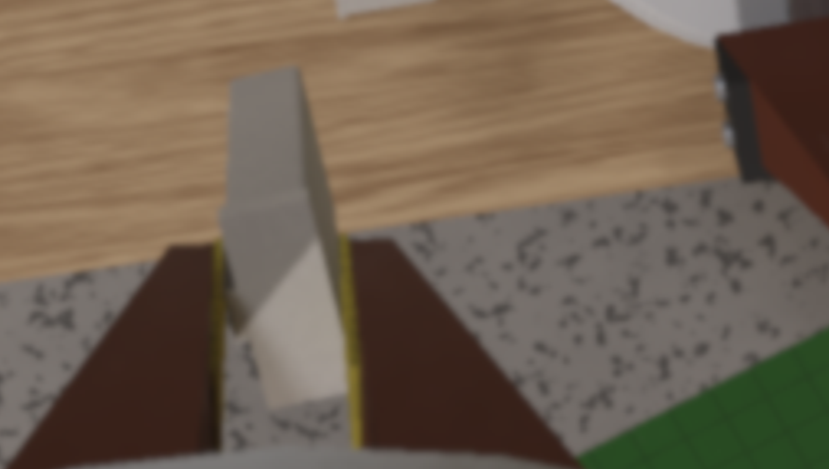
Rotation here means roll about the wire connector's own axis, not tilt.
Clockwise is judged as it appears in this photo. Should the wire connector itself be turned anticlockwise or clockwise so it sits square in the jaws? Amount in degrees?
Clockwise, 12°
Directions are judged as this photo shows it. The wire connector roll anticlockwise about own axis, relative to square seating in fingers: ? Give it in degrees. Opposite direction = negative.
12
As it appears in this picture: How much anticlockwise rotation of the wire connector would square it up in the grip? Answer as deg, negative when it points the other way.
-12
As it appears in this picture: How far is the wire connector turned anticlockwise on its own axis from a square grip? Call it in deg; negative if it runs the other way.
12
